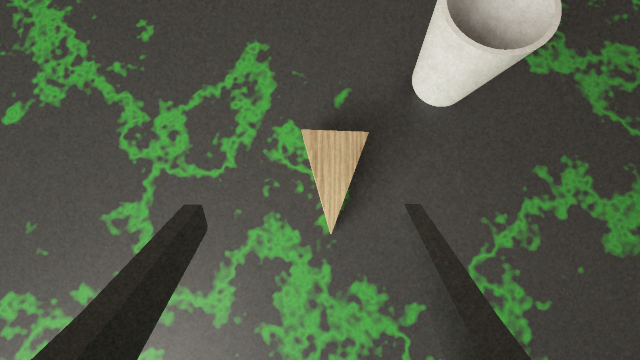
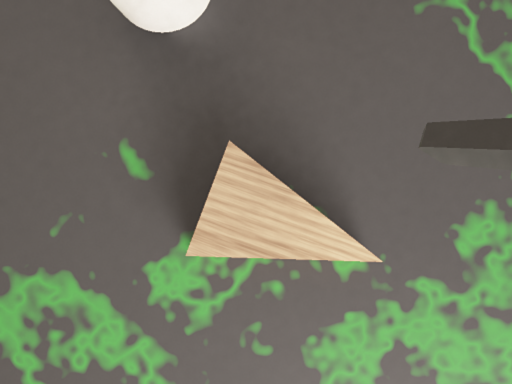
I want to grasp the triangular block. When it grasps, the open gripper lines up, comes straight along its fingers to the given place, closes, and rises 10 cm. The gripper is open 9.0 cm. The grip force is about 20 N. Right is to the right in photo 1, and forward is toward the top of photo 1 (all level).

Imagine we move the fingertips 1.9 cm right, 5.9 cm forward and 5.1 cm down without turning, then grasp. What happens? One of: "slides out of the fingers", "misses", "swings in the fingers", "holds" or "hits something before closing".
misses

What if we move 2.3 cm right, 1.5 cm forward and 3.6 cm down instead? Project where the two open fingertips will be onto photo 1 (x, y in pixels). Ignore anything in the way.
(270, 193) and (420, 193)

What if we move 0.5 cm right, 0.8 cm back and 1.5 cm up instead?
(198, 234) and (425, 234)

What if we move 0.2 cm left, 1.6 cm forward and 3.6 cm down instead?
(230, 192) and (378, 191)

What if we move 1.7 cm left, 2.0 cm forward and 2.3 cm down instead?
(196, 182) and (356, 182)

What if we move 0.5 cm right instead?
(215, 215) and (411, 215)

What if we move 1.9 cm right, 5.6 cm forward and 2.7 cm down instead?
(263, 123) and (414, 122)

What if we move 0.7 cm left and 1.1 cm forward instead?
(191, 191) and (384, 190)
